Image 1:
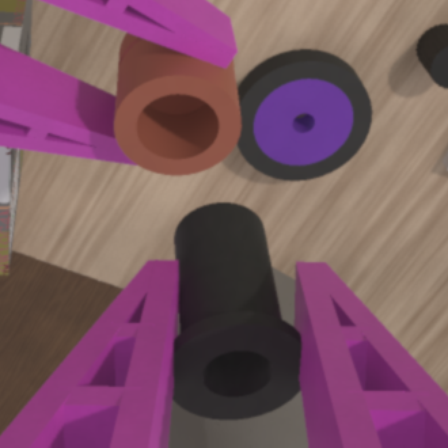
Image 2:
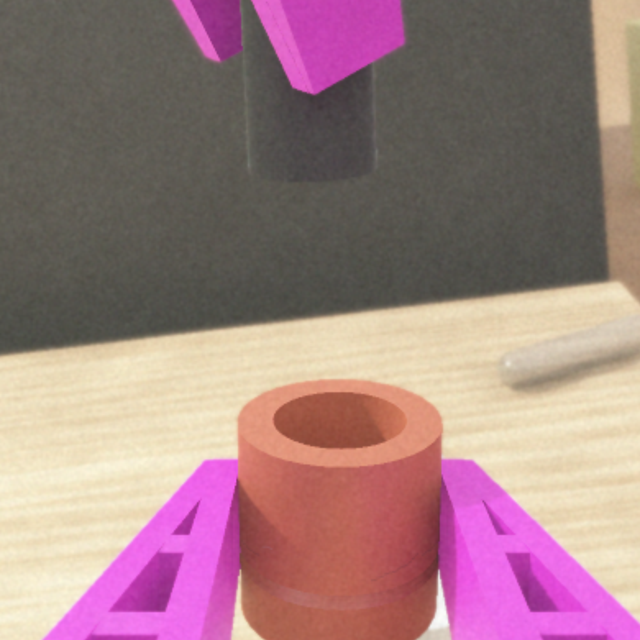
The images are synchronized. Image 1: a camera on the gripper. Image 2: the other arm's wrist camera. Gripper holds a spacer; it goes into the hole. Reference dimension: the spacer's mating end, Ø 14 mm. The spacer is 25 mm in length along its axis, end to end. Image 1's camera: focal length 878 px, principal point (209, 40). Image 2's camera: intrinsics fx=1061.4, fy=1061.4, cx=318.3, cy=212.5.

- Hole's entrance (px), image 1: (177, 127)
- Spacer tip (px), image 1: (219, 236)
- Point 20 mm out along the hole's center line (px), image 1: (180, 205)
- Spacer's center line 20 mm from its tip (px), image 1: (233, 343)
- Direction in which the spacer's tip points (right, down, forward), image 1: [-0.08, -0.52, 0.85]
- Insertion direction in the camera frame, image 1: [-0.05, -0.54, 0.84]
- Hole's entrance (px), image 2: (339, 418)
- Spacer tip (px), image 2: (312, 169)
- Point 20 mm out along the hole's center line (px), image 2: (340, 244)
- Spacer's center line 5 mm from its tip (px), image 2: (310, 124)
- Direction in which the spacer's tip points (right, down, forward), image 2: [0.03, 0.98, 0.22]
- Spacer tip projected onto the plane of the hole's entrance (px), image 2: (312, 400)
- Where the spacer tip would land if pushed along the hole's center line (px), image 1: (210, 126)
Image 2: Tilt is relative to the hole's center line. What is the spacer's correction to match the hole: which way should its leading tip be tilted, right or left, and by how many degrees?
Left, 2 degrees
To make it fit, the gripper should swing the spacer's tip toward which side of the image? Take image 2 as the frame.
Left
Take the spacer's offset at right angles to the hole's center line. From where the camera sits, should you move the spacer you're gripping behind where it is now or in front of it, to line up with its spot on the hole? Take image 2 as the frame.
In front
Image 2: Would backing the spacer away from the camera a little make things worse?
Yes
